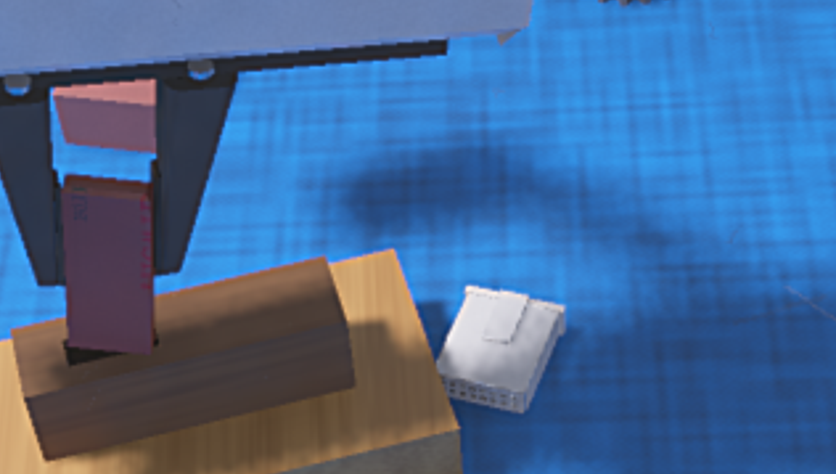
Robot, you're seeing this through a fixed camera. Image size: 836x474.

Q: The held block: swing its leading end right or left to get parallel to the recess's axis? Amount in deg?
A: 10° right

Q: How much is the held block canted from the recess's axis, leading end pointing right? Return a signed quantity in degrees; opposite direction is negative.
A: -10

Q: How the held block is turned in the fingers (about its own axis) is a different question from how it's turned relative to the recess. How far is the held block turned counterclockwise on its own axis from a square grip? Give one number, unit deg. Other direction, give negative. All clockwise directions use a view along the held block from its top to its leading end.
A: -18

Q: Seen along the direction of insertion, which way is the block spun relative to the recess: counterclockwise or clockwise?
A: It's spun clockwise.

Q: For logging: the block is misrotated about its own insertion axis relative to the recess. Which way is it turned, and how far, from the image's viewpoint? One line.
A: clockwise 18 degrees

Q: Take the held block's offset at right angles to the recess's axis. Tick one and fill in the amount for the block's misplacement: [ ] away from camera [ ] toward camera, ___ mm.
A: Toward camera, 2.1 mm

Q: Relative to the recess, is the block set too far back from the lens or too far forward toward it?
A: Too far forward toward the lens, 2.1 mm.

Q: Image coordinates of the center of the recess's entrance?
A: [110, 342]

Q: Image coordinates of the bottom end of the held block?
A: [111, 344]

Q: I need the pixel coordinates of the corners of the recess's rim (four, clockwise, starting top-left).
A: [62, 340], [152, 318], [159, 345], [67, 366]

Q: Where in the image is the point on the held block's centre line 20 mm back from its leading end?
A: [109, 275]

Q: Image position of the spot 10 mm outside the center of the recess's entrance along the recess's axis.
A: [101, 310]

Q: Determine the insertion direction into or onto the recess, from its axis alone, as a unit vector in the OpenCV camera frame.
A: [0.07, 0.60, 0.80]

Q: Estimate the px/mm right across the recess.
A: 4.6

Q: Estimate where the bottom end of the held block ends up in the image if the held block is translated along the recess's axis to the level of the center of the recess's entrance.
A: [112, 349]

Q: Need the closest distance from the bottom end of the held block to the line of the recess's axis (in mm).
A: 2.1
